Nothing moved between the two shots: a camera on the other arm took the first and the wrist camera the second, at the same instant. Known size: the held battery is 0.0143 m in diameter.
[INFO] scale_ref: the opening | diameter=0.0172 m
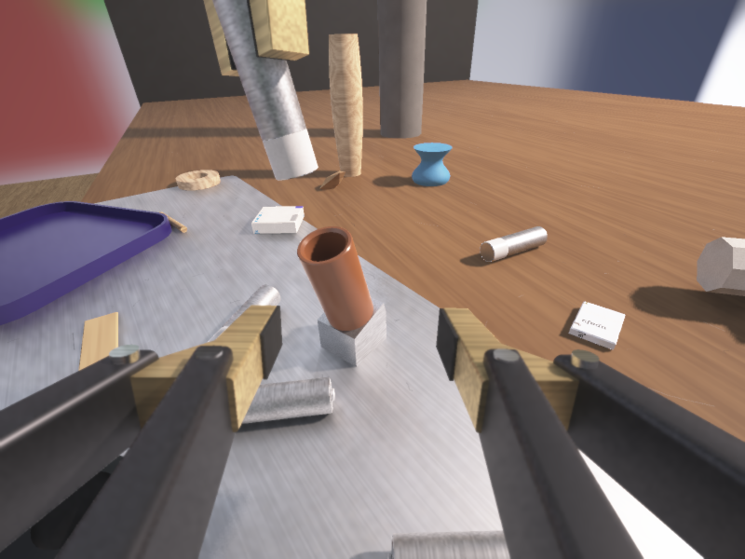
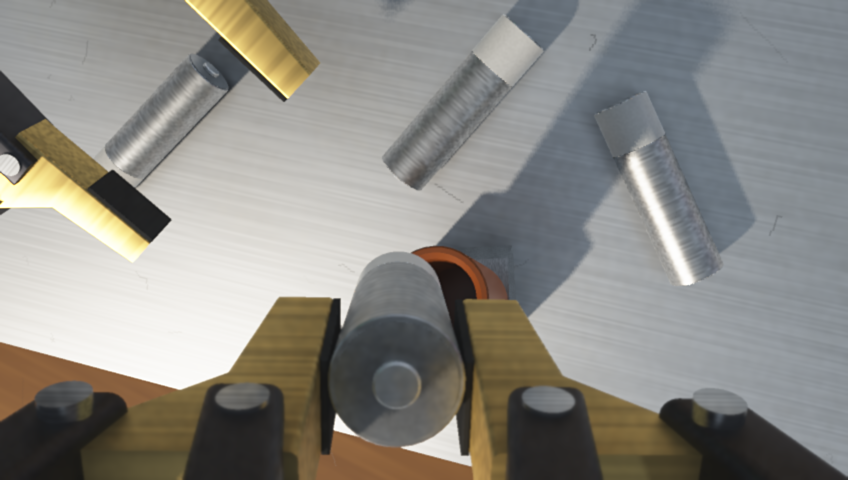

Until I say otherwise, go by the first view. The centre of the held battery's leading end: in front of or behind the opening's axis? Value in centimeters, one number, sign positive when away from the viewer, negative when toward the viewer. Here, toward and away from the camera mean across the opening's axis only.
-0.05
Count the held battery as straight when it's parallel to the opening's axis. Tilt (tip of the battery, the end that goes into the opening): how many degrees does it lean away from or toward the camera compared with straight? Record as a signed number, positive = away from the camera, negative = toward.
-18°
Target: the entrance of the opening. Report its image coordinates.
[324, 244]
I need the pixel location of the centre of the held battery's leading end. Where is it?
[297, 174]
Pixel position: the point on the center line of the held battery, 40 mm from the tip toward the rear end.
[250, 30]
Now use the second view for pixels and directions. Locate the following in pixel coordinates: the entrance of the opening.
[435, 299]
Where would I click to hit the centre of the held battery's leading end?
[398, 293]
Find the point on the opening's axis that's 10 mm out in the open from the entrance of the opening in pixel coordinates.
[425, 297]
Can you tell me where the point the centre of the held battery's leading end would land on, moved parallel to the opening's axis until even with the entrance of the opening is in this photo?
[432, 298]
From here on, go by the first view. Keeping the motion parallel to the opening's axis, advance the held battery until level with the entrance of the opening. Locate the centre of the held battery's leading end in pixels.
[324, 244]
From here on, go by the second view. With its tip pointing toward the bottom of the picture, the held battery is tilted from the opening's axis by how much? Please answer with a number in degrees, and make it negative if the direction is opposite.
-13
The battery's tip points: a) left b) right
a
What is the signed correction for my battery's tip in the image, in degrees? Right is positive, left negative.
13°
